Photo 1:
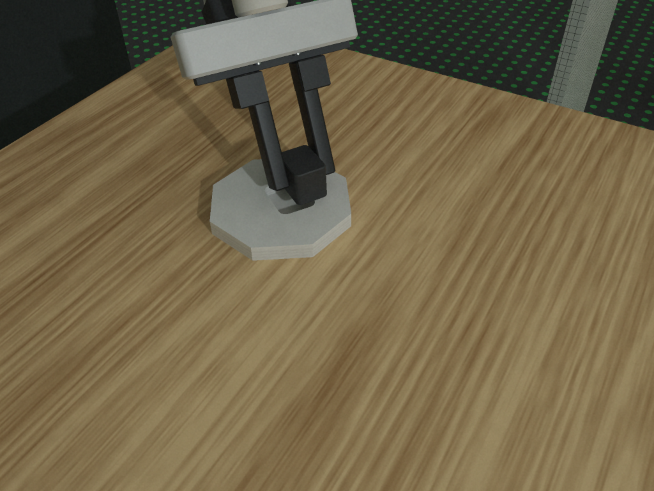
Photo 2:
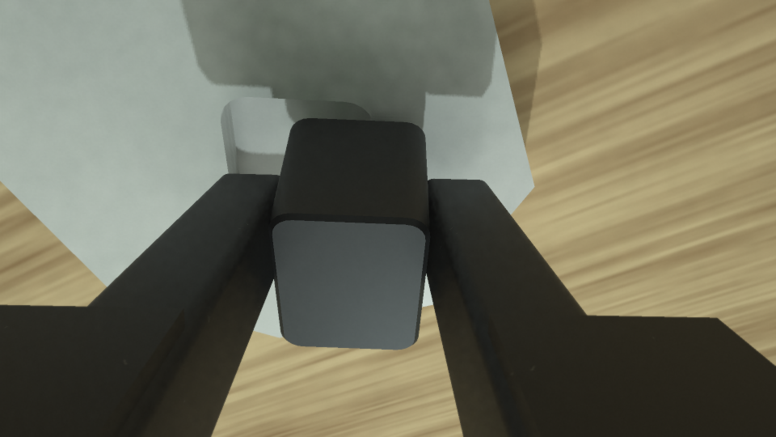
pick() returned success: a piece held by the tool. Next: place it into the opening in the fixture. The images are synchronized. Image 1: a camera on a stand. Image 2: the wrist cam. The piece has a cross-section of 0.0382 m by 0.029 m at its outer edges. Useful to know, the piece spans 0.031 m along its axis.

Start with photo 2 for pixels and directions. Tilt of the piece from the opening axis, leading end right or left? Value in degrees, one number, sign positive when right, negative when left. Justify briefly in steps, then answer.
Leading end at x=357, y=188
30 mm back along its center line: x=349, y=286
If it were straight, that would be at x=352, y=288
The difference has a component of 3.0 px left
At about 5.13 px/mm, that's 3.0 / 5.13 = 0.6 mm
Its tail end leans asin(0.6 / 30) = 1° that way, so its leading end points right
So: 1
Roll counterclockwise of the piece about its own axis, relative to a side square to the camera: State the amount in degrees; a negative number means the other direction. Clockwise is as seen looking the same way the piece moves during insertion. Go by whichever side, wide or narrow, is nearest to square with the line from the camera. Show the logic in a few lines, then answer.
Across its leading end, its midline runs from x=298, y=185 to x=416, y=190
Square to the camera, that would run from x=298, y=183 to x=416, y=193
So it's rolled about 3° counterclockwise
So: 3
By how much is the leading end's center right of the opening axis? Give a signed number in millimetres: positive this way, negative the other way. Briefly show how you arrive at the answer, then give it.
Leading end at x=357, y=188, opening at x=300, y=177
Gap along the axis ≈ 2.5 mm
Pushed straight in, it lands at x=358, y=180
Its miss has a component of 57.8 px right
Scale that way ≈ 4.33 px/mm
Offset = 57.8 / 4.33 = 13.3 mm
So: 13.3
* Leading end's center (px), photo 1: x=303, y=189
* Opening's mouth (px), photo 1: x=289, y=196
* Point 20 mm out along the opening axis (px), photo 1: x=288, y=177
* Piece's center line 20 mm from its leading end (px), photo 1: x=302, y=170
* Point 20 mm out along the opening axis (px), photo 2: x=290, y=239
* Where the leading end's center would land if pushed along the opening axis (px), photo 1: x=303, y=191
